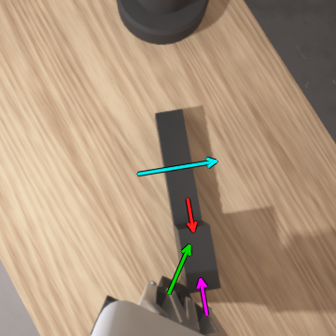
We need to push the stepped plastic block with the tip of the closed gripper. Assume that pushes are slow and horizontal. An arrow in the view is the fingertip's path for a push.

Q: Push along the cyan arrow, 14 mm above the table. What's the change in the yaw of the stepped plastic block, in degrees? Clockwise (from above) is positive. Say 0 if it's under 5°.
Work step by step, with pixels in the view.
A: The push goes from [138, 174] to [215, 161].
In the view, it goes mostly right.
The center of mass is at [186, 213].
The push's line passes above the center of mass.
Pushing right, above the center of mass, turns it clockwise.
Answer: 42
